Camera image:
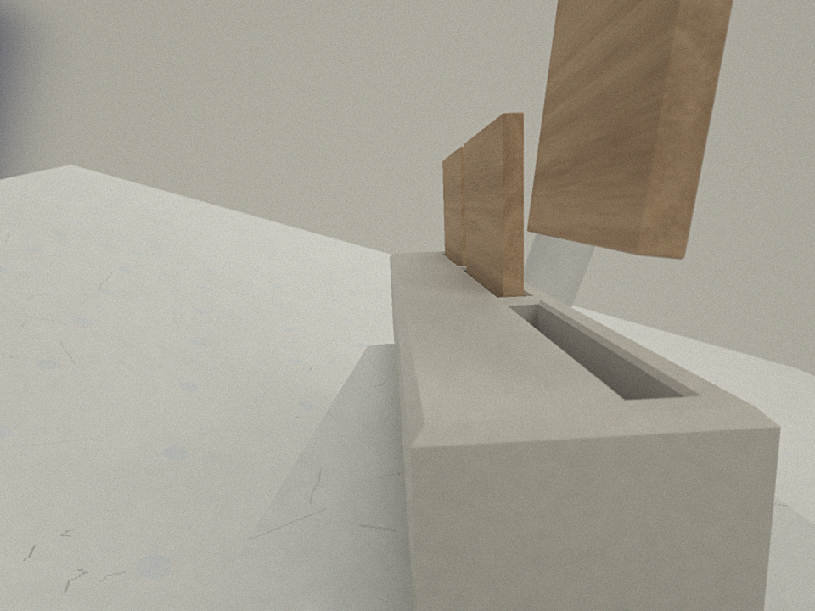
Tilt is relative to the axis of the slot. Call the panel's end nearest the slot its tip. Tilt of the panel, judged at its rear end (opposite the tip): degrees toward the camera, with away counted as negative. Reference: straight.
-2°
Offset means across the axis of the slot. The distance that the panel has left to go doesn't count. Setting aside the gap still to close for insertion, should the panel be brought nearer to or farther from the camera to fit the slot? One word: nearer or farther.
farther
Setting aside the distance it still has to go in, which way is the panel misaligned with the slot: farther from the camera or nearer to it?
Nearer
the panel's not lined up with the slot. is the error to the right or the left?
to the right
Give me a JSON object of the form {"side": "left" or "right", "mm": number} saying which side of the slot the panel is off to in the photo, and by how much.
{"side": "right", "mm": 1.0}
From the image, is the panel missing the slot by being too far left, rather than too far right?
No
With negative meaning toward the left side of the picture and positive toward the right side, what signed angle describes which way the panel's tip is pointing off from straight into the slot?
-7°
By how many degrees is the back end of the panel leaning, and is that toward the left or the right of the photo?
7°, toward the right.
